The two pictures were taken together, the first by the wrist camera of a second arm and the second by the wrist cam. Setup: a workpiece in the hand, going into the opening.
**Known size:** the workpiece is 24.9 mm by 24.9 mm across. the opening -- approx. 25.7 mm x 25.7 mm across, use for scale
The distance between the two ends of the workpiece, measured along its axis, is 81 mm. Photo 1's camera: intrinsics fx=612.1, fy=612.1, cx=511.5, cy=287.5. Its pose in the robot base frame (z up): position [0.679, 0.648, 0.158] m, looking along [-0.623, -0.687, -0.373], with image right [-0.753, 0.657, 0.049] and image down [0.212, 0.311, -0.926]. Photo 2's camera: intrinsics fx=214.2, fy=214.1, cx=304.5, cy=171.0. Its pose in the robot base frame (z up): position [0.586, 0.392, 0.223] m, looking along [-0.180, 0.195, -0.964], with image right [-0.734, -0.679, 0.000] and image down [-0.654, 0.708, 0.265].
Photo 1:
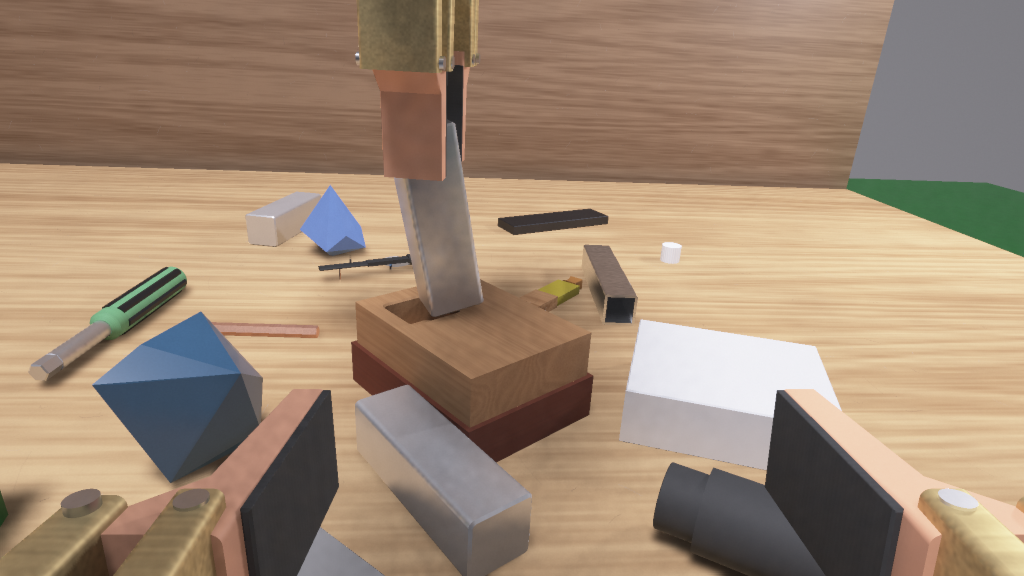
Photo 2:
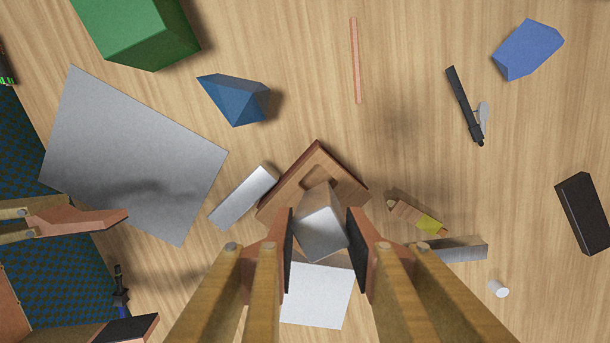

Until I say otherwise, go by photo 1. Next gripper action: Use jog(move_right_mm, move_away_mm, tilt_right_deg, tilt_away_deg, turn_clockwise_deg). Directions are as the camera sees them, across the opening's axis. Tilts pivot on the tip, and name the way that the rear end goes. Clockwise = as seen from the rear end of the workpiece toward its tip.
jog(-13.6, -0.3, 10, 3, -19)

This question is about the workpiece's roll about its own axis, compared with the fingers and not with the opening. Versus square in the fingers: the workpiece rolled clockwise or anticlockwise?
Anticlockwise

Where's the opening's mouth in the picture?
(421, 308)

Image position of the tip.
(451, 300)

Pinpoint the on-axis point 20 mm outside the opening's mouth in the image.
(421, 267)

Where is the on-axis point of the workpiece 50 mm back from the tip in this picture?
(431, 197)

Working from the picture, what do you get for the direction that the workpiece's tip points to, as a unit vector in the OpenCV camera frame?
[0.12, 0.89, 0.44]

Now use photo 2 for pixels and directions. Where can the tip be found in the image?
(321, 198)

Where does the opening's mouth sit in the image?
(317, 183)

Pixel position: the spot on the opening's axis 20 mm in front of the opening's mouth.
(319, 191)

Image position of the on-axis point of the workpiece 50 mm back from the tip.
(320, 216)

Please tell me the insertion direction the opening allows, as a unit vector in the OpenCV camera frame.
[0.00, -0.27, 0.96]

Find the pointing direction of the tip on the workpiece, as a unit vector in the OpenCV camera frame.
[0.09, -0.11, 0.99]

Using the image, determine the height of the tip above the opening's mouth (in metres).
0.0035 m

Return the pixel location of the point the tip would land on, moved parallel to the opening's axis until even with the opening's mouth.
(321, 197)

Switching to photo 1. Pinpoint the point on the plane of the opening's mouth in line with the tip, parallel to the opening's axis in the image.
(450, 307)
